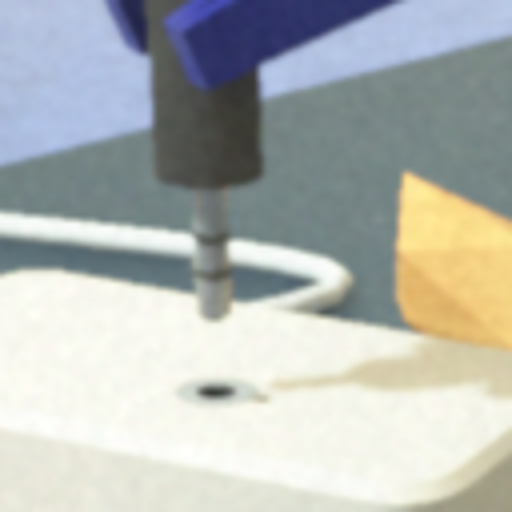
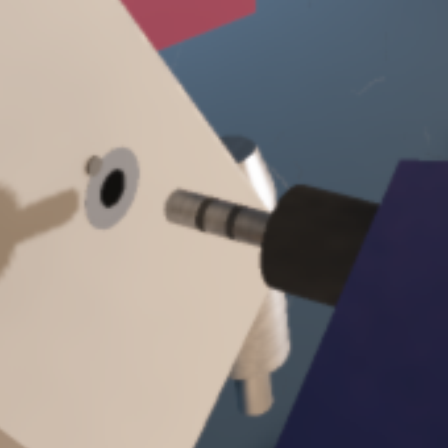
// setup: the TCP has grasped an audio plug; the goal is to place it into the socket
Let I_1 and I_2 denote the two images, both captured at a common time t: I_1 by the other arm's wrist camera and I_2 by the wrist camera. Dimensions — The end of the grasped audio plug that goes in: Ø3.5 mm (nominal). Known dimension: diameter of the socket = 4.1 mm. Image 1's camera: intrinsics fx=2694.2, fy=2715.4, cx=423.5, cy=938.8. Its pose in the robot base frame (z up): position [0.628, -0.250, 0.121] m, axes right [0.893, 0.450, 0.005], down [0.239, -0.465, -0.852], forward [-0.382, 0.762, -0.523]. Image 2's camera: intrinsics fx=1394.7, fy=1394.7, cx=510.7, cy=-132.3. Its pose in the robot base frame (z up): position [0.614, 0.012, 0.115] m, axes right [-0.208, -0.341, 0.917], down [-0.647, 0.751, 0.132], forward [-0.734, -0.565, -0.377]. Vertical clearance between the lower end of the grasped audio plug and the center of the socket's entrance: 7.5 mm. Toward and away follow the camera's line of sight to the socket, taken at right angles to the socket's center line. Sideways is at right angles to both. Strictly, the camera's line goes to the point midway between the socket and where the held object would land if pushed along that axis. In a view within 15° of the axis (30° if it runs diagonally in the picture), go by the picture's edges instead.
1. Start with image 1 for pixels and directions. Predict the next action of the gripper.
It's lined up and straight, so guide it straight in.
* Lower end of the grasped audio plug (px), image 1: (214, 318)
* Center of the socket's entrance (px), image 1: (216, 392)
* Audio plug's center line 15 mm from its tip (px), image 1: (208, 163)
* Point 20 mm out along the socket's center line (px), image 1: (209, 189)
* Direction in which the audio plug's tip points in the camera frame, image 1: [0.00, 0.85, 0.52]
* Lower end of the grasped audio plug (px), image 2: (171, 204)
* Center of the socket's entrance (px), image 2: (112, 188)
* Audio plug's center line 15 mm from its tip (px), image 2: (297, 238)
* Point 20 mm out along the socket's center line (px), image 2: (276, 232)
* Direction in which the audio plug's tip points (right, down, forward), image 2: [-0.92, -0.13, 0.38]
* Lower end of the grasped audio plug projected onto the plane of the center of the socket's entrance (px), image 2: (112, 188)
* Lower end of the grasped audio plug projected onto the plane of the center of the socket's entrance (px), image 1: (217, 391)
